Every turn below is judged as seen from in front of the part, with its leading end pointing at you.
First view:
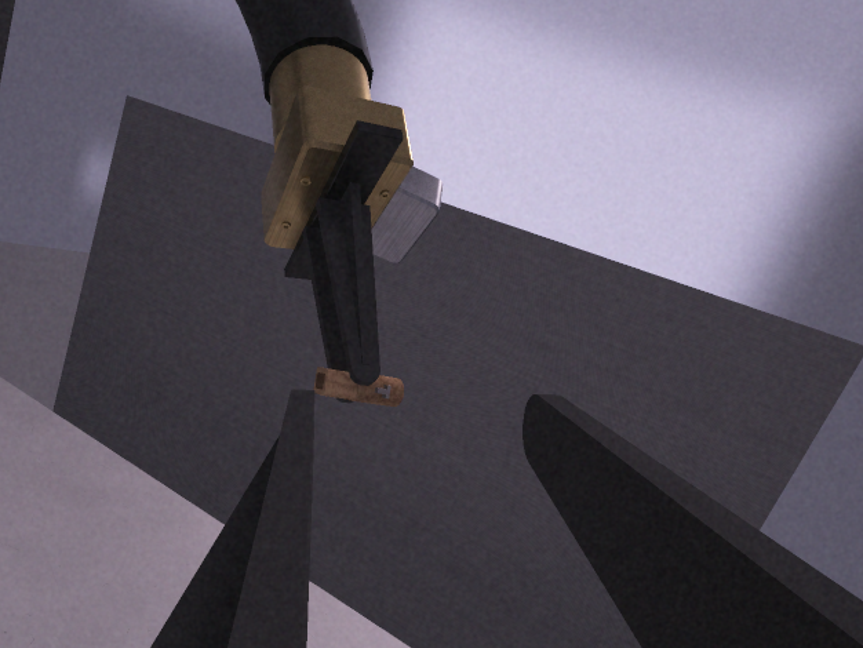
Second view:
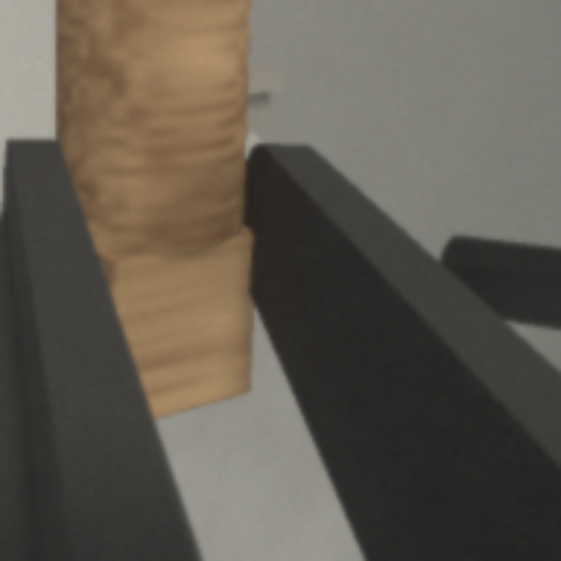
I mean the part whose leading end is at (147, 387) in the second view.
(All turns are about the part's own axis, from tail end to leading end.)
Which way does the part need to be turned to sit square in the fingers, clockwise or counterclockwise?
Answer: counterclockwise
